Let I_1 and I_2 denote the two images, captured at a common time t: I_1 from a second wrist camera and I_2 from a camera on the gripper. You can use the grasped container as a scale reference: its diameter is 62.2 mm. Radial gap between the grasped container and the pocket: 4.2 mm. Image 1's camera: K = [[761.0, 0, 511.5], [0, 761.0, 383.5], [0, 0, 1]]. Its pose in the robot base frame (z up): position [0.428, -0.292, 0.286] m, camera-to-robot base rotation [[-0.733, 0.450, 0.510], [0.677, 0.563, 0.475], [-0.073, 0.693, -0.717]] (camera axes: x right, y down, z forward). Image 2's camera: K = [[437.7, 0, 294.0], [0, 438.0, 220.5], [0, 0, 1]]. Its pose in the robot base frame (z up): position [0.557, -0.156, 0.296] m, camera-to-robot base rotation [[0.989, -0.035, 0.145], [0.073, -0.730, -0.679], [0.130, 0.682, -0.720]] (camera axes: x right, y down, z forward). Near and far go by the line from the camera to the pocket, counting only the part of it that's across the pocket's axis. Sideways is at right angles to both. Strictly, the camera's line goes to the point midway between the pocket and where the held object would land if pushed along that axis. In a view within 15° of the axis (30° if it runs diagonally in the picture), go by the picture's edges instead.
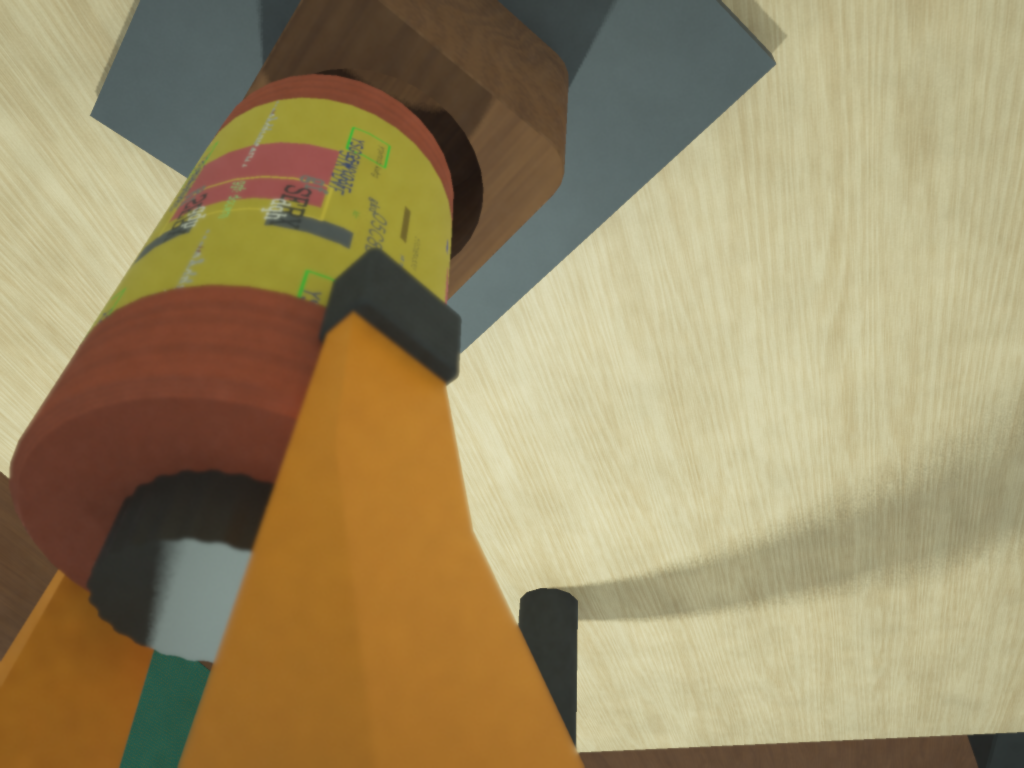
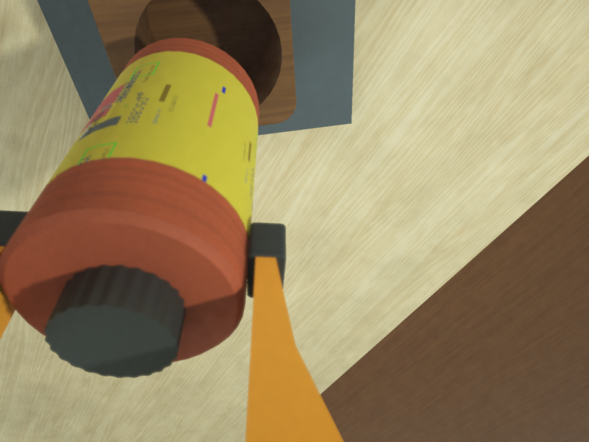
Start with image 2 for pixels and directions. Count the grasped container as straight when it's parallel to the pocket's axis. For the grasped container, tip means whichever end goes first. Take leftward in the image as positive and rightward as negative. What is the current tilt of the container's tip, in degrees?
-6°
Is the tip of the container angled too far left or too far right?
Too far right
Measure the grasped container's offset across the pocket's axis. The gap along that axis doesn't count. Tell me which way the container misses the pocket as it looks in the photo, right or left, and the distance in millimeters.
Left, 8 millimeters
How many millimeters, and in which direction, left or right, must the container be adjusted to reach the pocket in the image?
8 mm, right
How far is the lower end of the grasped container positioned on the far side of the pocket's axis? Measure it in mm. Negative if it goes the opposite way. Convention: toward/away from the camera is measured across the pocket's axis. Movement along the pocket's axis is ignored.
12
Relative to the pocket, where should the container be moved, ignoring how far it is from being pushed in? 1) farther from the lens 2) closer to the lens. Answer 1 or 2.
2
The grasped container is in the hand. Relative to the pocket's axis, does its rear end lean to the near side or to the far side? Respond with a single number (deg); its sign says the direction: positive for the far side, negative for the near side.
-1
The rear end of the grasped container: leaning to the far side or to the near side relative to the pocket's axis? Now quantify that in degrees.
1° to the near side
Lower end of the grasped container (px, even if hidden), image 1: (336, 191)
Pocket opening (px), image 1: (367, 185)
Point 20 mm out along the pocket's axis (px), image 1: (353, 221)
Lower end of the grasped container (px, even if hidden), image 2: (191, 106)
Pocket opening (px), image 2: (210, 57)
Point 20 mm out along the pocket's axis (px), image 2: (209, 76)
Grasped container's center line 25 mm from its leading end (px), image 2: (182, 134)
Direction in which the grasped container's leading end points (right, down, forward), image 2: [-0.03, -0.66, 0.75]
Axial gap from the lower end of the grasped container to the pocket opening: 28 mm
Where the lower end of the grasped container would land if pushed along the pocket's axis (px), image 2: (193, 78)
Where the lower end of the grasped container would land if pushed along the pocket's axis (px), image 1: (359, 142)
